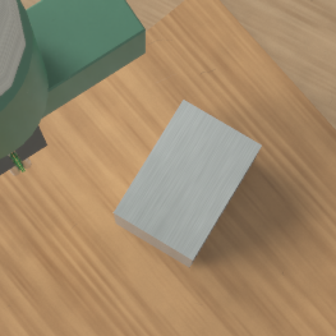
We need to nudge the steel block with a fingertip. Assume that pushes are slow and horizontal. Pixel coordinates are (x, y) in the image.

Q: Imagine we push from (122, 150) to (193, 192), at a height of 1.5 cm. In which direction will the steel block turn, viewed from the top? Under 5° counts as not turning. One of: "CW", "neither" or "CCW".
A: neither
